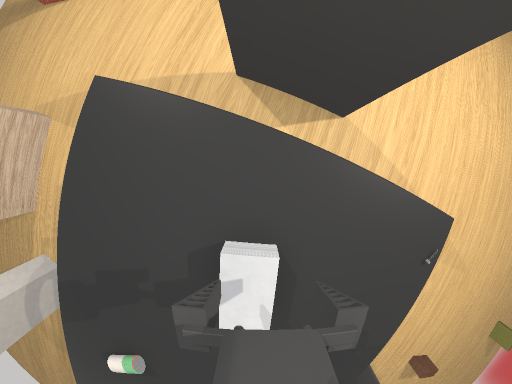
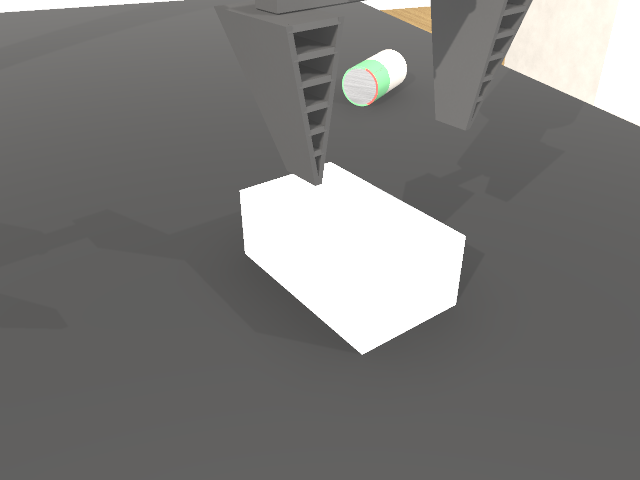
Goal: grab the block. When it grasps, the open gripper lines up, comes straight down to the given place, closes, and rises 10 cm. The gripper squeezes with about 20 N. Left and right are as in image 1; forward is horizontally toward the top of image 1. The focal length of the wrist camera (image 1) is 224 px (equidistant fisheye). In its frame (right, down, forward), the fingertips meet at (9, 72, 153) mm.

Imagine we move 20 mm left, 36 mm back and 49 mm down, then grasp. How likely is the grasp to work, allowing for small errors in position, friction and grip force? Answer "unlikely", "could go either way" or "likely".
could go either way

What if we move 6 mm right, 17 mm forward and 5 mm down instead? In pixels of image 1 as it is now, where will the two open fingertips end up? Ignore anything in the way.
(228, 265) and (321, 265)

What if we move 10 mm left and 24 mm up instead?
(200, 305) and (306, 308)

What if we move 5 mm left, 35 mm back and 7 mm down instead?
(218, 318) and (301, 319)

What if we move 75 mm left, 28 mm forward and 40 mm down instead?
(148, 233) and (219, 238)
